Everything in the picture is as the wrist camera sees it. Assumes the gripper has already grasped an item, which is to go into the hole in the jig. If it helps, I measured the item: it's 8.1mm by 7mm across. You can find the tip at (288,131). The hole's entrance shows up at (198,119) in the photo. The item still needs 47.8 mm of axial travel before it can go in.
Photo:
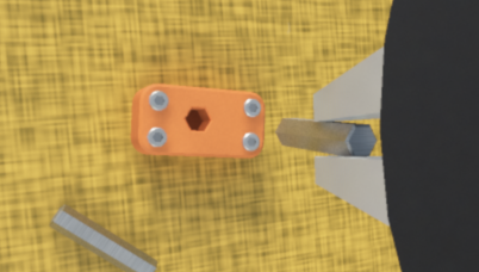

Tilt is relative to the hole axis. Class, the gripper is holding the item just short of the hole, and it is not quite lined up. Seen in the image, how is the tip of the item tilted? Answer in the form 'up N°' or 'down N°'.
up 5°

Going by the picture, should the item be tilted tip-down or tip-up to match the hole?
tip-down

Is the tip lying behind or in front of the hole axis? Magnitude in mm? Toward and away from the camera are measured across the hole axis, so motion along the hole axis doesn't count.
9.6 mm behind

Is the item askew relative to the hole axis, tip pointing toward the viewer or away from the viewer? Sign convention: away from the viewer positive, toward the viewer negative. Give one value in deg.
-1

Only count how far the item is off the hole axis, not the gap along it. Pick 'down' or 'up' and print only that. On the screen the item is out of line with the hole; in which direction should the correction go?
up

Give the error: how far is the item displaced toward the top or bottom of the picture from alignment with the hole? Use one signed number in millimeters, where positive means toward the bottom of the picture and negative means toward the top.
+6.2 mm

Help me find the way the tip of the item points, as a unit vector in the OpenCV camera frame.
[-0.48, -0.08, 0.87]

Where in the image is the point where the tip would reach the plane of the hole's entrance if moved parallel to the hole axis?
(228,135)
